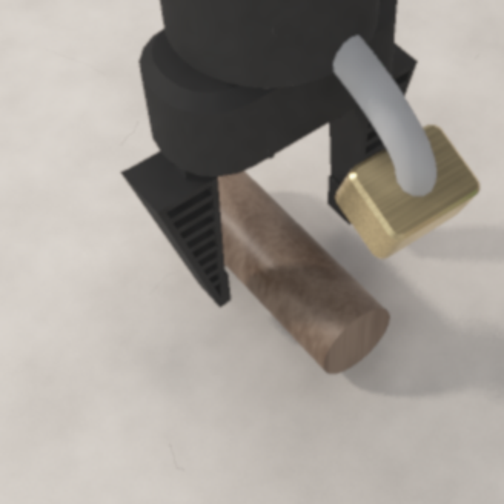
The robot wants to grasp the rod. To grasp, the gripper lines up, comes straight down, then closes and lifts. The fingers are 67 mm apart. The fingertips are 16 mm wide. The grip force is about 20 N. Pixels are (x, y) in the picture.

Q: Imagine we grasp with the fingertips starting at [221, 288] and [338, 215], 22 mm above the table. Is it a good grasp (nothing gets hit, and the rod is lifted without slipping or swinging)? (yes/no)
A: yes
